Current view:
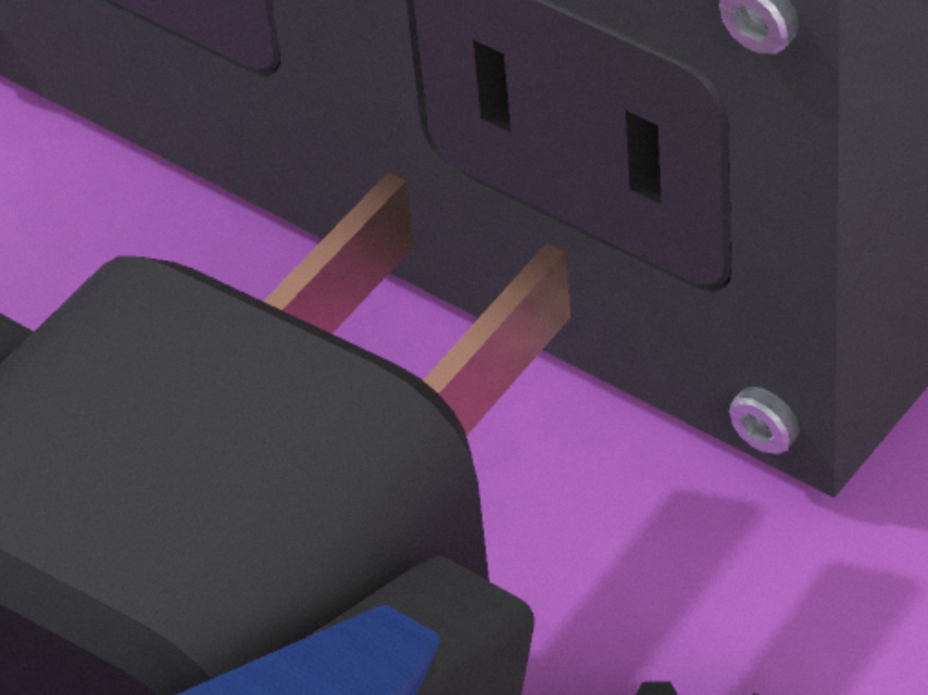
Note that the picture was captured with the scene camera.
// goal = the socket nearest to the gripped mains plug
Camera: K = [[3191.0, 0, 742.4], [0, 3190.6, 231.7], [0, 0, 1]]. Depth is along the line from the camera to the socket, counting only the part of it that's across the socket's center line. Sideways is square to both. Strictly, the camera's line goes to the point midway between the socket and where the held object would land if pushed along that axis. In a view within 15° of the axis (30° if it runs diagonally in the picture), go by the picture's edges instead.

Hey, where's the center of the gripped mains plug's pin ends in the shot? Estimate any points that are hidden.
[482, 241]

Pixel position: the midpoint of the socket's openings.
[567, 121]

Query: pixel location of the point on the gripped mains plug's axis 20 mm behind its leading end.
[300, 438]

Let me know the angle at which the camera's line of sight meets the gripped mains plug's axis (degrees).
57.1°

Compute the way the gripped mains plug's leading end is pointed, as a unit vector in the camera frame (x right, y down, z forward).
[0.52, -0.62, 0.59]

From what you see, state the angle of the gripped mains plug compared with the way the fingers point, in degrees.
20.3°

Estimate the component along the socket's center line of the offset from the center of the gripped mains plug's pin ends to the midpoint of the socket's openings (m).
0.010 m

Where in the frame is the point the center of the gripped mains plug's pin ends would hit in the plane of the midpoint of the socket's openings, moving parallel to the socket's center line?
[573, 150]

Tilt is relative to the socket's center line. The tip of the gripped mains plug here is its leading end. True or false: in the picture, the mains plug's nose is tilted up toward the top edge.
True

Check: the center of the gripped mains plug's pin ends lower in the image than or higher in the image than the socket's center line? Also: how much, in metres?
Lower, 0.002 m

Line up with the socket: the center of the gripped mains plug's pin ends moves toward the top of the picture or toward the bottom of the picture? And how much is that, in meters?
Up, 0.002 m

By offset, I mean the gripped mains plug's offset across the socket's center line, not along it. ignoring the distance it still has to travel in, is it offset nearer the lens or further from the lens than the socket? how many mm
further from the lens, 2 mm

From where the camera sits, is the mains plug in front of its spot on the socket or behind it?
behind

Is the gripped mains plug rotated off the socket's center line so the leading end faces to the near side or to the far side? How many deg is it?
Far side, 1.4°

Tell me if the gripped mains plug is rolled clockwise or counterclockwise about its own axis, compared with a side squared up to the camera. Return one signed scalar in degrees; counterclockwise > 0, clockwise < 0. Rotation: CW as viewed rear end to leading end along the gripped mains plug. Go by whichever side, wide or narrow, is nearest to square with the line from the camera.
31.4
